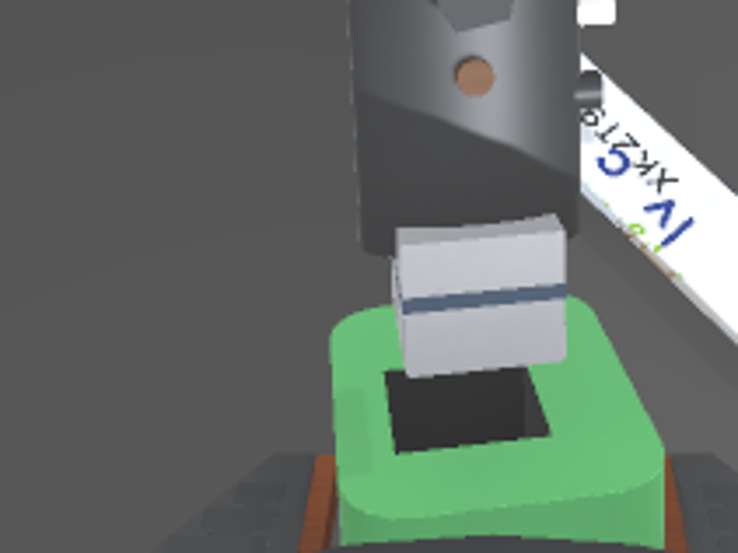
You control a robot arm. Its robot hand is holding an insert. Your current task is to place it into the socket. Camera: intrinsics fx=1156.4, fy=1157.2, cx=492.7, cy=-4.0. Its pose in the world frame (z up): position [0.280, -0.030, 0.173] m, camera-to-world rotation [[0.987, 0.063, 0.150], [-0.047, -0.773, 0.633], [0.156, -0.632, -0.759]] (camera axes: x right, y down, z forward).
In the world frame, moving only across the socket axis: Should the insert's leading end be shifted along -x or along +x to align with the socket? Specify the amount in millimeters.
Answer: -x, 1.0 mm

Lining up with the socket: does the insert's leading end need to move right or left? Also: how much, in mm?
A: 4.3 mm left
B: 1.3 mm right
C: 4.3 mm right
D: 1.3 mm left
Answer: D

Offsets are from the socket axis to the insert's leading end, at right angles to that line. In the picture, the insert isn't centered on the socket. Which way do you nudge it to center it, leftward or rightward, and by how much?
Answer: Leftward, 1.3 mm

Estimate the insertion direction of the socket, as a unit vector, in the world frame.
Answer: [0.12, -0.62, -0.78]

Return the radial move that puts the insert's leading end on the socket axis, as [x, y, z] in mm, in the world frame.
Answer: [-1.0, 2.6, -2.2]

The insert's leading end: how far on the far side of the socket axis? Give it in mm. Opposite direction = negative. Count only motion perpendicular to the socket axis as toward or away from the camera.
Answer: -3.3

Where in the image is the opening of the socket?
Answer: (463, 401)

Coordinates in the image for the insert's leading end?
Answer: (474, 332)

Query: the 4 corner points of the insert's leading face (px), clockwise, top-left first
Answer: (396, 305), (531, 292), (561, 361), (409, 378)

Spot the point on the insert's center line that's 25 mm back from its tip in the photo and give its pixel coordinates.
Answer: (467, 79)

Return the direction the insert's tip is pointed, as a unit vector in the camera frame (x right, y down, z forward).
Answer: [0.02, 0.98, 0.21]

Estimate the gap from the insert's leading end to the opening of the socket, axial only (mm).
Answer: 9.3 mm

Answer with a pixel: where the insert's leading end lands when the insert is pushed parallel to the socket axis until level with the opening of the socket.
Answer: (477, 419)

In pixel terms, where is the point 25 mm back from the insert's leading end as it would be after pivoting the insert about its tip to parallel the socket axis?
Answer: (467, 79)
